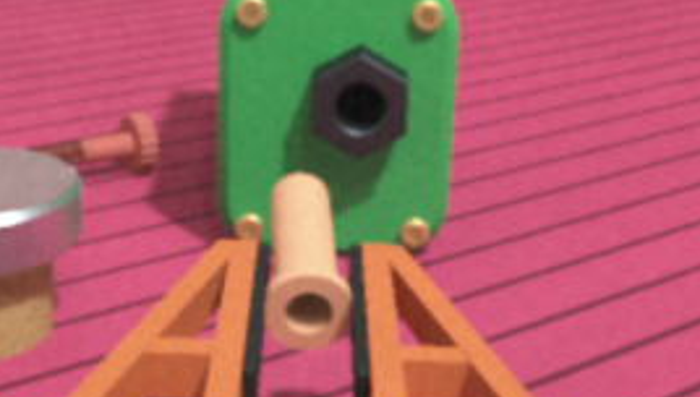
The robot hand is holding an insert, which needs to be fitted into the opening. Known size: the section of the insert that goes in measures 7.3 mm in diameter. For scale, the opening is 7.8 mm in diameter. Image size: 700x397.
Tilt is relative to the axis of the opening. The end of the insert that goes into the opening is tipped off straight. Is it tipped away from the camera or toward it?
toward

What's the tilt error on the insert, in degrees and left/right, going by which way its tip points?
3.0° left

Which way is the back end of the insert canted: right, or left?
It's canted right.

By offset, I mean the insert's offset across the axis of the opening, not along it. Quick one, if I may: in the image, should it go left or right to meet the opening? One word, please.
right

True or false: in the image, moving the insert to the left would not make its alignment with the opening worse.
False

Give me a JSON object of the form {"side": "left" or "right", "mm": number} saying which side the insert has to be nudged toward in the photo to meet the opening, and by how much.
{"side": "right", "mm": 9}
